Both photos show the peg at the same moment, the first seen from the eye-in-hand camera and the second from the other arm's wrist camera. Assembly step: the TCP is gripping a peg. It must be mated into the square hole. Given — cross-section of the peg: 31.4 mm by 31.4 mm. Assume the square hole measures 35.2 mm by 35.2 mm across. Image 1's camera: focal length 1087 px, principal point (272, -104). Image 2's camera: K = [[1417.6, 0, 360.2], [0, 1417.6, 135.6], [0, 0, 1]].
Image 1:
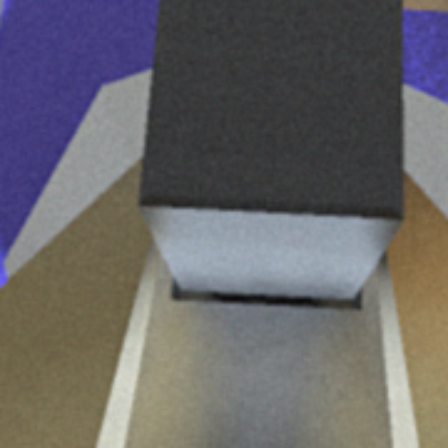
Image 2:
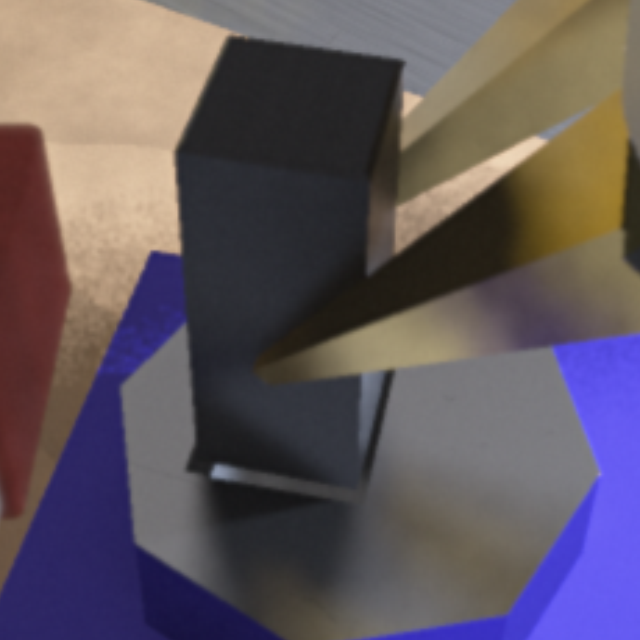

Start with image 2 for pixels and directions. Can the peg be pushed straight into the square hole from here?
Yes. It's lined up and straight, so guide it straight in.

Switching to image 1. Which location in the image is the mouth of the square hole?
(270, 207)

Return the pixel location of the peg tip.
(271, 207)

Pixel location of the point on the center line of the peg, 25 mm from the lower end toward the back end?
(272, 179)

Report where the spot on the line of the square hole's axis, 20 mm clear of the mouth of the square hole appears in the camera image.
(271, 185)

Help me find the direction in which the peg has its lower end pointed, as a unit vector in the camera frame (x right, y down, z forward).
[-0.01, 0.45, 0.89]

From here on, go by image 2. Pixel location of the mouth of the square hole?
(294, 416)

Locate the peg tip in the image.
(295, 415)

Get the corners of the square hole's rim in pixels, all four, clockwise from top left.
(232, 336), (396, 364), (363, 504), (184, 471)

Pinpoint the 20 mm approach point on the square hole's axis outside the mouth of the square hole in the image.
(294, 349)

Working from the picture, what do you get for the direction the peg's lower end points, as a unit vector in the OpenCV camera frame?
[-0.03, 0.76, 0.65]

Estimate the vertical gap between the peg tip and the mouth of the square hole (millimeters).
0.2 mm

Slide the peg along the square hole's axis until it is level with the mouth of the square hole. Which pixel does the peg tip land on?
(295, 415)

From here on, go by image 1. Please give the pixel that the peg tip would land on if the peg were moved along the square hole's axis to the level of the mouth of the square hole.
(271, 207)

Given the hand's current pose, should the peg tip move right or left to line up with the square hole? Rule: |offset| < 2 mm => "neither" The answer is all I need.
neither
